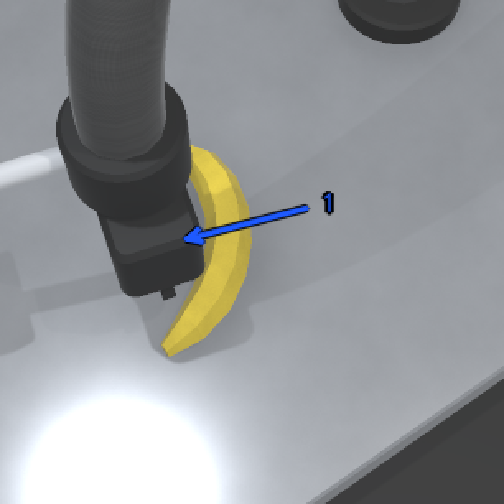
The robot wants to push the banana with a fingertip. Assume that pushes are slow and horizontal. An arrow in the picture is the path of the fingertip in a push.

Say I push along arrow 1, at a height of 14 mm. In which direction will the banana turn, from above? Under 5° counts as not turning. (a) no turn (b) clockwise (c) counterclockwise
c
